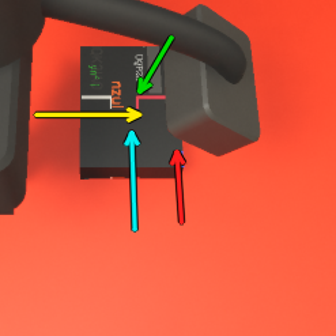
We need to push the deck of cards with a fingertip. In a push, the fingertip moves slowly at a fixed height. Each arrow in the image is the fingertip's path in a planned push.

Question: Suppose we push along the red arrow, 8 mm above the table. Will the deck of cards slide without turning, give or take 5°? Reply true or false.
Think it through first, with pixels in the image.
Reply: The push goes from [181, 222] to [176, 152].
In the image, it goes mostly up.
The center of mass is at [128, 111].
The push's line passes right of the center of mass.
Pushing up, right of the center of mass, turns it counterclockwise.
Answer: false
